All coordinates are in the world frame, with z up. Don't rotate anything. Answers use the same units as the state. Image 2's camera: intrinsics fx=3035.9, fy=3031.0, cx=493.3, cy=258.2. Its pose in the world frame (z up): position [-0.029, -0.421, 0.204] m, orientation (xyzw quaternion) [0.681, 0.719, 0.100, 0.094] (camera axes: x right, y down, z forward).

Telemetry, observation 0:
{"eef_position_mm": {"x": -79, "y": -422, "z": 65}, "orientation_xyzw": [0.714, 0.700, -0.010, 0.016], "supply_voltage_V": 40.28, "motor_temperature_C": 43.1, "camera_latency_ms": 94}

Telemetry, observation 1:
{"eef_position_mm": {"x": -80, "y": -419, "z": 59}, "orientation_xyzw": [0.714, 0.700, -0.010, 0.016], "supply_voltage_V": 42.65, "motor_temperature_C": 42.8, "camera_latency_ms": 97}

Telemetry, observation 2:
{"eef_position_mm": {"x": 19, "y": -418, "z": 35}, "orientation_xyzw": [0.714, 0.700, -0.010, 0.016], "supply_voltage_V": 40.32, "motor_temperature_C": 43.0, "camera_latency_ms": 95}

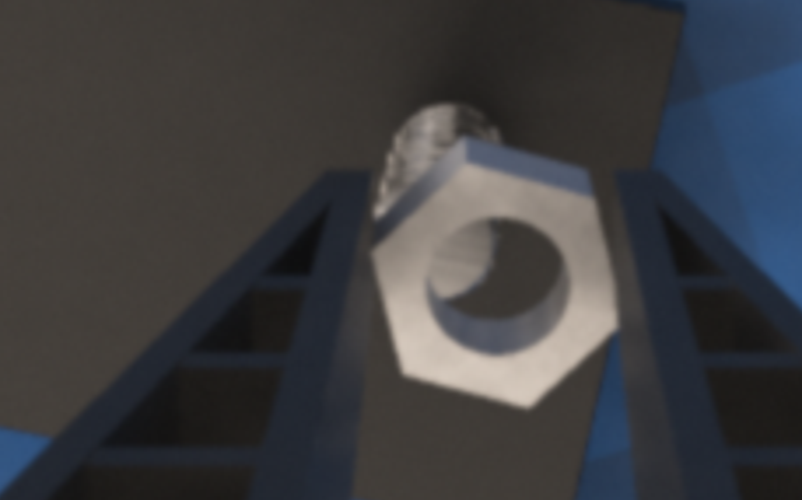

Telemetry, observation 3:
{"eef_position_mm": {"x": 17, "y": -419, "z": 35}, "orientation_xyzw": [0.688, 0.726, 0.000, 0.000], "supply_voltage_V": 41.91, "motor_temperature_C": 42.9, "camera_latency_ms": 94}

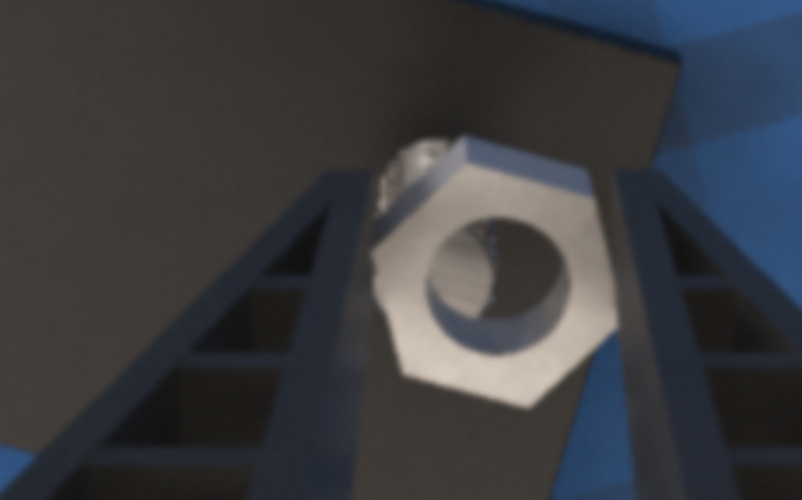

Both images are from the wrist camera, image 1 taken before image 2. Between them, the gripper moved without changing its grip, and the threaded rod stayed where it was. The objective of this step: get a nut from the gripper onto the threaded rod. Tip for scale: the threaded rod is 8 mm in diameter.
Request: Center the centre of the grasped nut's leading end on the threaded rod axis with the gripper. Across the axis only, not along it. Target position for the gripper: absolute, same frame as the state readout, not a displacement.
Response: {"x": 21, "y": -423, "z": 35}
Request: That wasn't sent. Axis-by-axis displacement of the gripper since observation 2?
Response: {"x": -2, "y": -1, "z": 0}
